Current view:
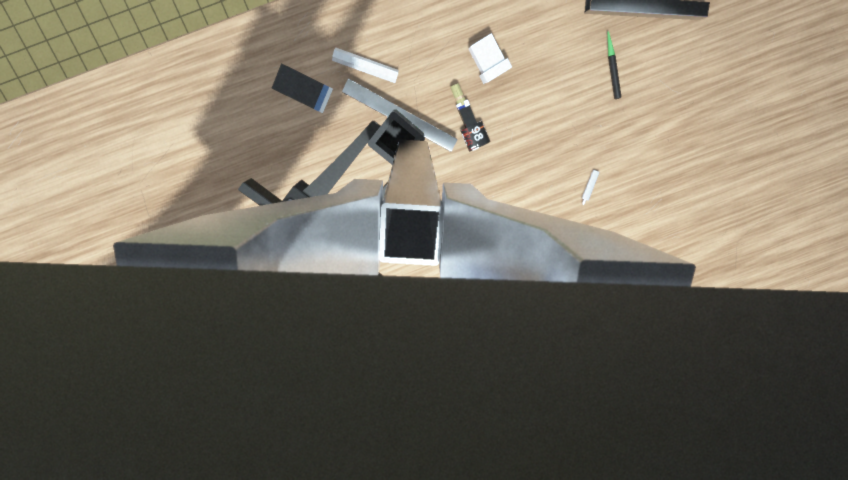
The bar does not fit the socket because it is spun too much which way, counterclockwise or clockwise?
counterclockwise
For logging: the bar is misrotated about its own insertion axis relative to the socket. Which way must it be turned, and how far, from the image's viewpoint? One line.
clockwise 36 degrees
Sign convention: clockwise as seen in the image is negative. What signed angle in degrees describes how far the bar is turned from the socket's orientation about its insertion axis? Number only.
36
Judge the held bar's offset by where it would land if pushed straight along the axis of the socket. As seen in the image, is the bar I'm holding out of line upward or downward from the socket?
downward
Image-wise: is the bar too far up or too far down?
Too far down
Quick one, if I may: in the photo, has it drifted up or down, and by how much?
Down, 5.6 mm
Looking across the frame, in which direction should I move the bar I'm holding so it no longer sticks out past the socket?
To the left.
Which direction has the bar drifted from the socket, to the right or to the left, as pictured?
It has drifted to the right.
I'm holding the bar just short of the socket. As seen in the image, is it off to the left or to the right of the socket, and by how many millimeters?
To the right, 8.6 mm
